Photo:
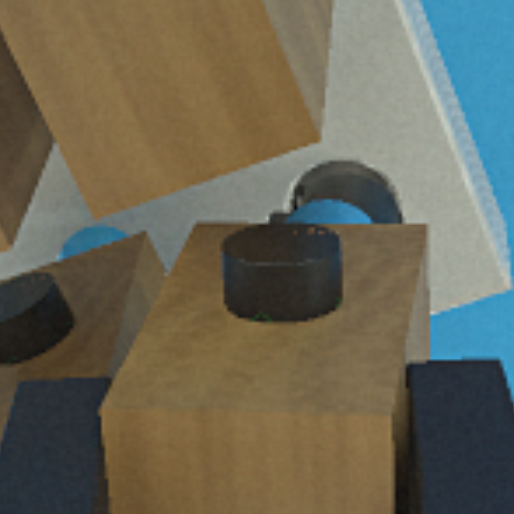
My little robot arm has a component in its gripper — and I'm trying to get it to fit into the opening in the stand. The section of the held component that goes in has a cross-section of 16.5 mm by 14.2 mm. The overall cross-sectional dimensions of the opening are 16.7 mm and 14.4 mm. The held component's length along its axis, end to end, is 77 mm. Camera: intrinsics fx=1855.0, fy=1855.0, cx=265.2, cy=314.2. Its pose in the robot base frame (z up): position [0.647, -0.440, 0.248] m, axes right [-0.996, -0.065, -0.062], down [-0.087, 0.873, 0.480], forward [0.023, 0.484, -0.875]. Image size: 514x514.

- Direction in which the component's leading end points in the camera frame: [0.15, -0.40, 0.91]
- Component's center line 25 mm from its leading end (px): (323, 304)
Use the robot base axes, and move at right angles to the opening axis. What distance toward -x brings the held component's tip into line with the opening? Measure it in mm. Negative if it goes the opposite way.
-0.5
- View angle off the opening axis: 25.6°
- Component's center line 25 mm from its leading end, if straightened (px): (342, 323)
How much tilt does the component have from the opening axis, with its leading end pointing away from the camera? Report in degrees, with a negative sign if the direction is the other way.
5.0
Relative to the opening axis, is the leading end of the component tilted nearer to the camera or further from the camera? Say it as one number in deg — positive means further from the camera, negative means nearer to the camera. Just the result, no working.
5.0
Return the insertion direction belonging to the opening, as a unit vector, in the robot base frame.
[0.00, 0.00, -1.00]
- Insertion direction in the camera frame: [0.06, -0.48, 0.87]
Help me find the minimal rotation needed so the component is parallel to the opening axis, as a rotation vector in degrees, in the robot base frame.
[-5, -5, 0]
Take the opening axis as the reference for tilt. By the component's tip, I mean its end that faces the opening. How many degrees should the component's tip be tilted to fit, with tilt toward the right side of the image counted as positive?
-5.1°
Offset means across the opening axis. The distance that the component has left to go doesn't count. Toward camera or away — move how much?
7.7 mm away from the camera.
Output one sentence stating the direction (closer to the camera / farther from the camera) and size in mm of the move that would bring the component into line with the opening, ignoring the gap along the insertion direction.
Move it 7.7 mm farther from the camera.
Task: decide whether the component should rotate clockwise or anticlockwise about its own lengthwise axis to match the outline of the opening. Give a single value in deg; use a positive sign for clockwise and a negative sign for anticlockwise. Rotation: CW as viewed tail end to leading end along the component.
-18.9
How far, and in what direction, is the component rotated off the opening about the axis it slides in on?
18.9 degrees clockwise
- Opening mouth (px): (342, 211)
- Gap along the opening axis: 20.2 mm
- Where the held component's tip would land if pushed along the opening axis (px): (350, 159)
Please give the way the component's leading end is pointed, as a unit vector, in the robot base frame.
[-0.09, 0.08, -0.99]
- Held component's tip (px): (347, 225)
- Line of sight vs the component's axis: 21.6°
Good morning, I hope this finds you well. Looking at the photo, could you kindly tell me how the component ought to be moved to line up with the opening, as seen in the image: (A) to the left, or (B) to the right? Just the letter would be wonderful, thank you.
A
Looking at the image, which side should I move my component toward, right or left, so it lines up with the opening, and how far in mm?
Left, 0.8 mm
